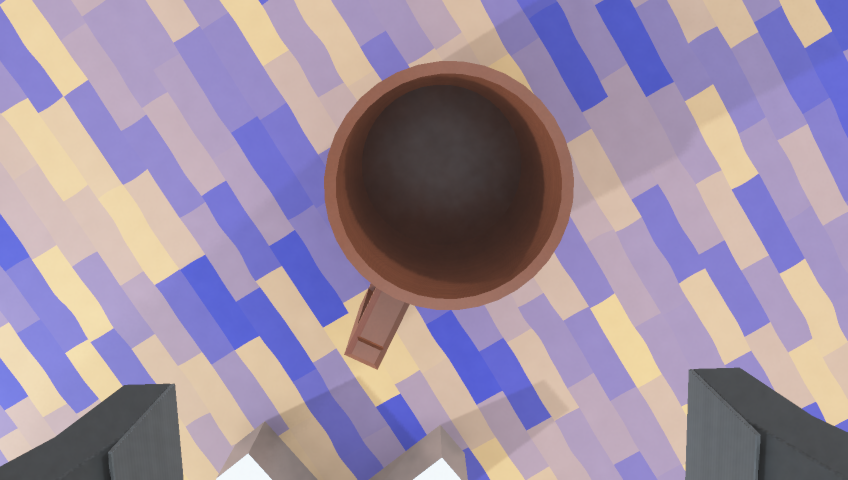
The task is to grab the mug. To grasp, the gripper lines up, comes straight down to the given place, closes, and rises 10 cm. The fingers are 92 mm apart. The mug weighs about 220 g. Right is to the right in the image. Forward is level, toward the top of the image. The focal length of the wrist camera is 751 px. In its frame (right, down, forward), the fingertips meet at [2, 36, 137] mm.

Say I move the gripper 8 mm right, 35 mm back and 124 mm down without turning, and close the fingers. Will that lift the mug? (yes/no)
no

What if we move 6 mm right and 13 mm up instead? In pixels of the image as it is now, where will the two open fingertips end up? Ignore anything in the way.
[188, 478] and [749, 462]

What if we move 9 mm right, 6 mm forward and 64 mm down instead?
[290, 317] and [638, 307]
